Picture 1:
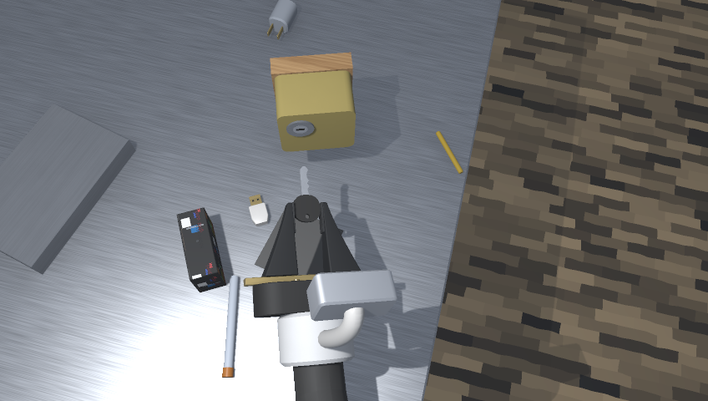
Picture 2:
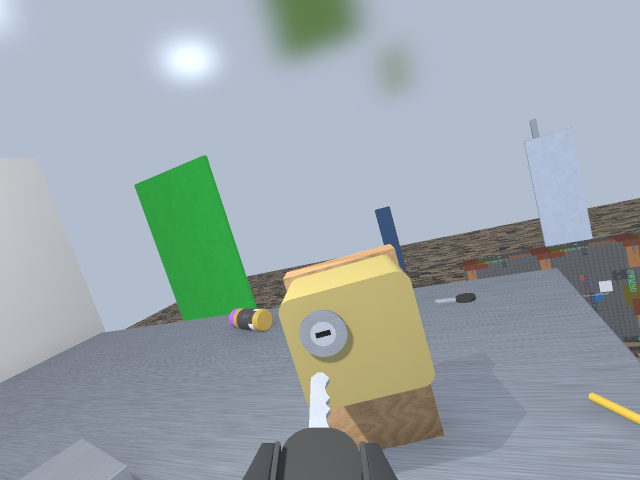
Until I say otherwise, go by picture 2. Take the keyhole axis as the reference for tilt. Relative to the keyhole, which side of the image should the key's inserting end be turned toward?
Right
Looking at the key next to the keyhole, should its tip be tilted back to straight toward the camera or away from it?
Its tip should be tilted back away from the camera.
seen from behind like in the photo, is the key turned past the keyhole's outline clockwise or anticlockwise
clockwise
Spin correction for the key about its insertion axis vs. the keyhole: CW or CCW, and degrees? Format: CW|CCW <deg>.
CCW 17
